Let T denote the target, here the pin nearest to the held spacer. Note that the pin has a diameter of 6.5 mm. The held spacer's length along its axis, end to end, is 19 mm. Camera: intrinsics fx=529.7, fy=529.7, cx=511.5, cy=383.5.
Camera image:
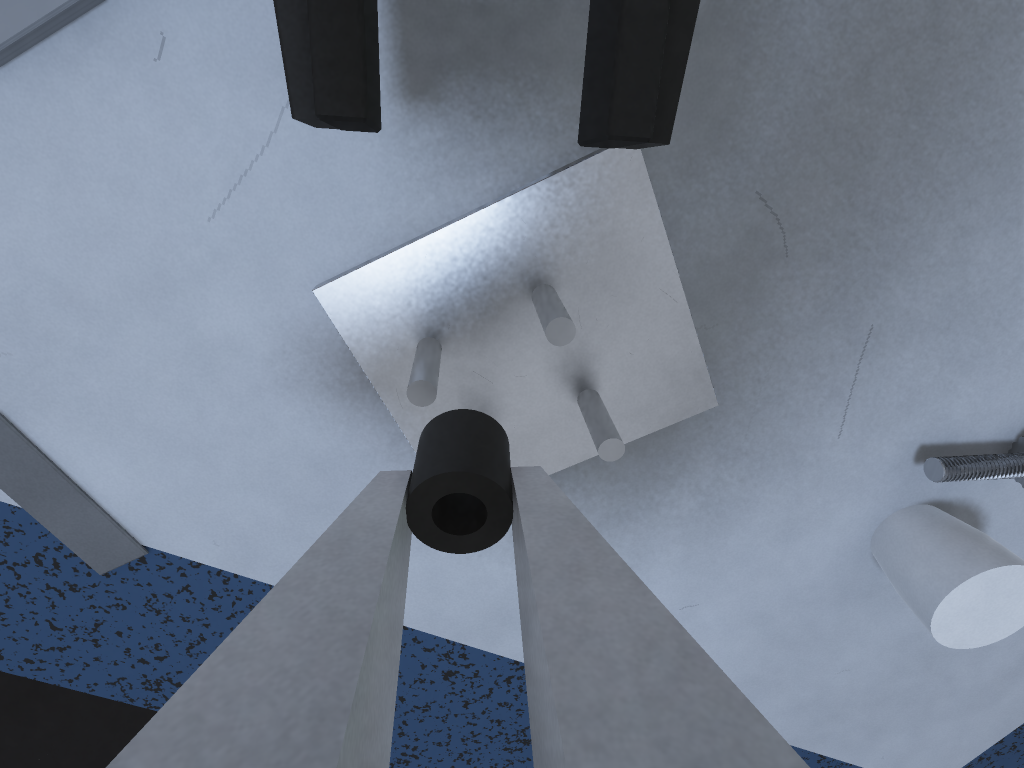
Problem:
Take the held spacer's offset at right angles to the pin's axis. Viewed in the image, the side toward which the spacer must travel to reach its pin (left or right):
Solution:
Left
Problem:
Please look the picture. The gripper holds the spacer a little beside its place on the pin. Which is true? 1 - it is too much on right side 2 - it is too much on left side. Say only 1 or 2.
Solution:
1
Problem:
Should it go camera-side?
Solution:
Yes.
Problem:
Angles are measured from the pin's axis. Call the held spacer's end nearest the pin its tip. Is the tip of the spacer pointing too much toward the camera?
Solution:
Yes
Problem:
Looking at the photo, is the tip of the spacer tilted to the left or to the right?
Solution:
To the right.
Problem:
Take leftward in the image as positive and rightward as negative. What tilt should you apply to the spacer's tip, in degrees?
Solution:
2°
